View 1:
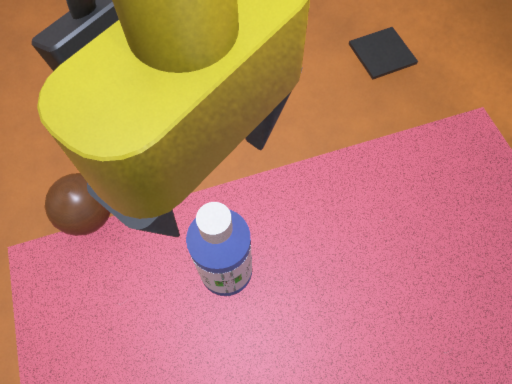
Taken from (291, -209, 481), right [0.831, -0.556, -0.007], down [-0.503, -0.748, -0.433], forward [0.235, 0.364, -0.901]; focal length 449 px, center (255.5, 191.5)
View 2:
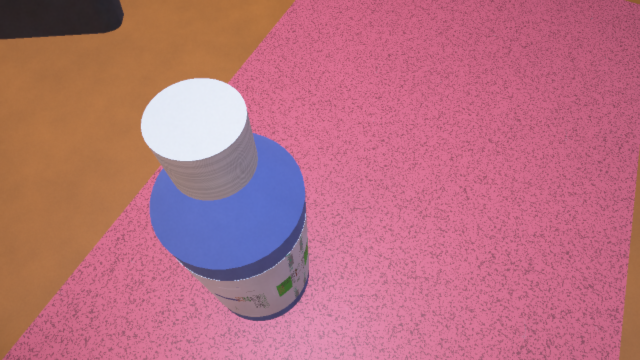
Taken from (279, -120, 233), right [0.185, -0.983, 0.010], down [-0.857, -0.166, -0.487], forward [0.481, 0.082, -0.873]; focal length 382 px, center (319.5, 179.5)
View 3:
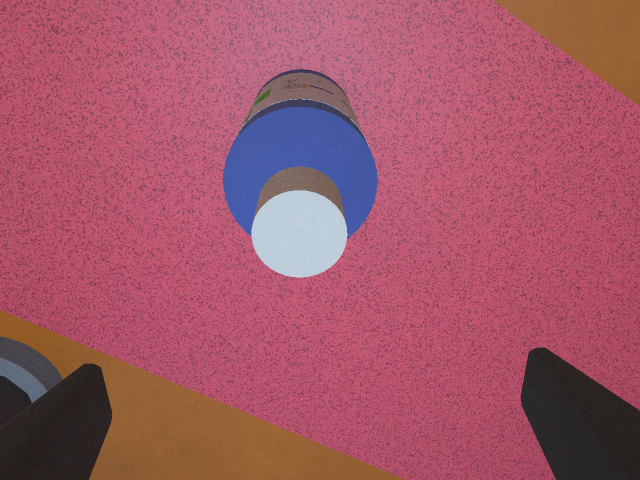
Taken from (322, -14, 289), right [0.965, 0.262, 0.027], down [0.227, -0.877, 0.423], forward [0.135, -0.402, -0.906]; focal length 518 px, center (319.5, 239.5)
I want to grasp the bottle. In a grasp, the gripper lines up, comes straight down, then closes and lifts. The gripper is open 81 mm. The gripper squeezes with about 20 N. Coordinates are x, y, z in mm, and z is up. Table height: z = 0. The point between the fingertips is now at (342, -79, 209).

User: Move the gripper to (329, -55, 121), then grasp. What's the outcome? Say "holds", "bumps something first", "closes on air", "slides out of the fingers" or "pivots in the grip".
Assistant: slides out of the fingers

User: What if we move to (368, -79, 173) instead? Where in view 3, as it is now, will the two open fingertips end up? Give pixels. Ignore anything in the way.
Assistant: (256, 314) and (561, 304)

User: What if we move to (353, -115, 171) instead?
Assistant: (181, 400) and (459, 390)

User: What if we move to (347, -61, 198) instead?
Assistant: (163, 286) and (565, 272)

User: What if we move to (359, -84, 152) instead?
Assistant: (228, 282) and (497, 273)

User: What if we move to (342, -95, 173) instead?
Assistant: (147, 344) and (447, 334)

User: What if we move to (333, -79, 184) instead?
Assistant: (106, 310) and (451, 299)

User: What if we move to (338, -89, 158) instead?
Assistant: (152, 293) and (431, 283)
